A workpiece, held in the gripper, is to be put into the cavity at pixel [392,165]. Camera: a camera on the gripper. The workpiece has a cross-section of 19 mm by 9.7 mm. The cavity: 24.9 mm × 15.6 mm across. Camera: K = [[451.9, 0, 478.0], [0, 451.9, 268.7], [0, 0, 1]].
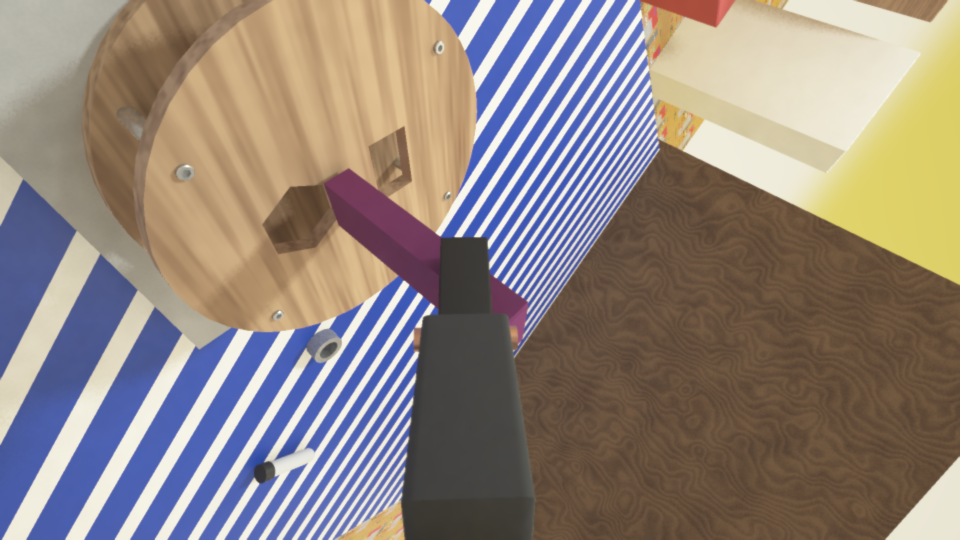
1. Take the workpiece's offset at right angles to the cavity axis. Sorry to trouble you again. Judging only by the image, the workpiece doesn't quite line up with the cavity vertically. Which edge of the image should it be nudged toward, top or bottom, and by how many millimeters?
Top, 18.8 mm
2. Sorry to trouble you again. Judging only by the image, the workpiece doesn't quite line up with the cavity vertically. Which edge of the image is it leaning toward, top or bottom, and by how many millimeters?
Bottom, 18.8 mm
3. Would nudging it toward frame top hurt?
No
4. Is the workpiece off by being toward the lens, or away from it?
Toward the lens, 12.6 mm.
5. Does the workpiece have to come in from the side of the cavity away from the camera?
No
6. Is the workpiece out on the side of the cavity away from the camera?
No
